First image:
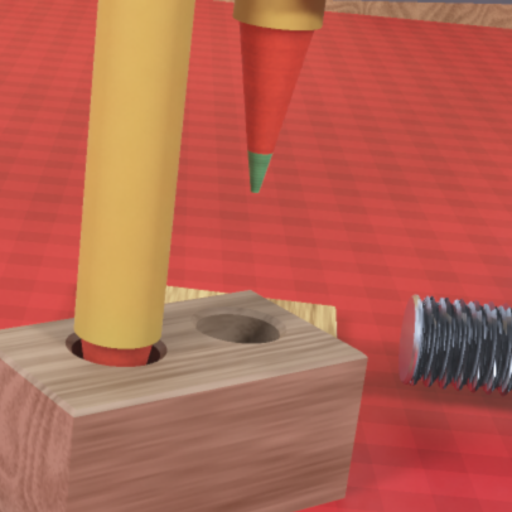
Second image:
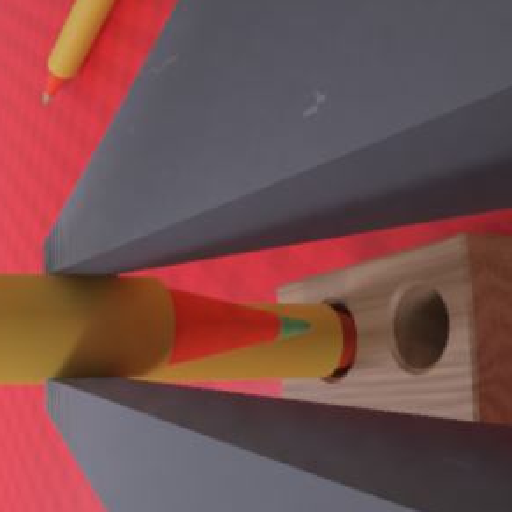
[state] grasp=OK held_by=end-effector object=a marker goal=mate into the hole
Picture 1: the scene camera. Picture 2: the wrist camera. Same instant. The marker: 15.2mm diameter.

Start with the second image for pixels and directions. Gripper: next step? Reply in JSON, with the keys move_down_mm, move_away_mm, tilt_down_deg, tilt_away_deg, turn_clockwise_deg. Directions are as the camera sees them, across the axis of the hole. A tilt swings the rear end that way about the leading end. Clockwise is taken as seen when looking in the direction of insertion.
{"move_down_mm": 0.0, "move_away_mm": -0.1, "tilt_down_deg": 0, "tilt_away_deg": 0, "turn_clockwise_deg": 0}
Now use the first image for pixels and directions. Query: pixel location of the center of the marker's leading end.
(254, 191)
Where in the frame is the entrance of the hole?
(238, 324)
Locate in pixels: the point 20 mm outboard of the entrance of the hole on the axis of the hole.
(251, 221)
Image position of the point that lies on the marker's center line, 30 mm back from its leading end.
(277, 20)
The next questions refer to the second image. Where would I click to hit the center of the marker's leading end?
(308, 326)
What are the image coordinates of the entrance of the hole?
(416, 326)
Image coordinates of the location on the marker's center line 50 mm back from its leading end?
(27, 326)
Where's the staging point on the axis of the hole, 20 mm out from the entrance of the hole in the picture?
(334, 326)
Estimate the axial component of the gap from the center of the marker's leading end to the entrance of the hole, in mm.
25.4 mm
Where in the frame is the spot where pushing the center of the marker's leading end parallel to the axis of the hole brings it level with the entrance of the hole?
(416, 326)
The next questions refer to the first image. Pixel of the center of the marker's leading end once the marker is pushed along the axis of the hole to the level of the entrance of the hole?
(238, 324)
